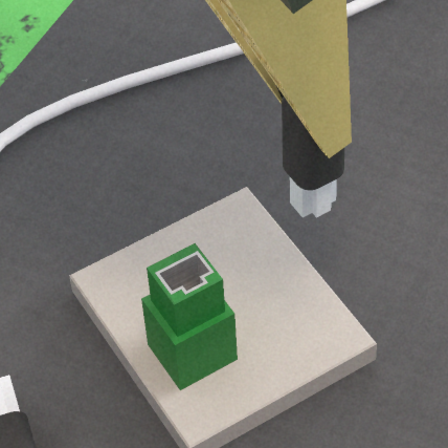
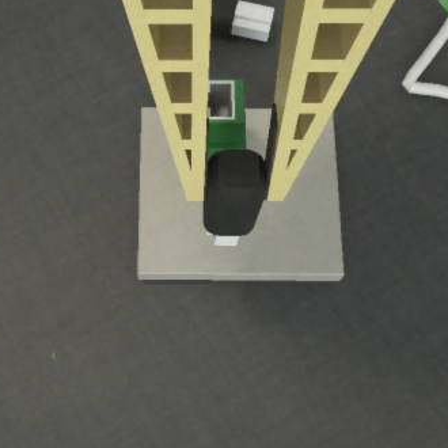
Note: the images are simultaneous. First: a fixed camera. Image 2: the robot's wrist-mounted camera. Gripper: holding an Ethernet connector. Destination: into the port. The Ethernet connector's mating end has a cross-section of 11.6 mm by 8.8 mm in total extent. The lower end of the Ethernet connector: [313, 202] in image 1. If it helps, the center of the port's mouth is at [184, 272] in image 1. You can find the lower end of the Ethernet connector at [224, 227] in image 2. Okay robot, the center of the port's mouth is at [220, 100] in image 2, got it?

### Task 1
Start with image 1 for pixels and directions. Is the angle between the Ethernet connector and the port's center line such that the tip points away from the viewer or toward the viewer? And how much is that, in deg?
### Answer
0°

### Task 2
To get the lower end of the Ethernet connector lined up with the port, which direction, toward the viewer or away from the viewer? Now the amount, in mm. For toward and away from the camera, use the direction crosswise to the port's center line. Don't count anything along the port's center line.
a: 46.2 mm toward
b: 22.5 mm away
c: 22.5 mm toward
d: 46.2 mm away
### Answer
c

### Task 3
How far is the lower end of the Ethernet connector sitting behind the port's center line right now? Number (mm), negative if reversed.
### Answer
+22.5

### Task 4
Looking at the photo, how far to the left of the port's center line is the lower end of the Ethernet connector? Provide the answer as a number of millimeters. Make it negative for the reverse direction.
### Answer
-37.2
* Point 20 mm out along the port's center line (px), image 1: [180, 228]
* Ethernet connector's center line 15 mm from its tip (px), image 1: [313, 168]
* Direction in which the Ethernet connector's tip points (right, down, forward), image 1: [0.03, 0.64, 0.76]
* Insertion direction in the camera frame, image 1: [0.03, 0.64, 0.76]
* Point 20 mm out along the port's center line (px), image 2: [225, 68]
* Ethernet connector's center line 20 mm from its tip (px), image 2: [230, 205]
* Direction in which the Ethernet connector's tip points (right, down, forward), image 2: [-0.01, 0.31, 0.95]
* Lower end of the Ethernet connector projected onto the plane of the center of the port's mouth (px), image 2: [224, 228]
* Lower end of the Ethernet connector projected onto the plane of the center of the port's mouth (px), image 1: [313, 204]
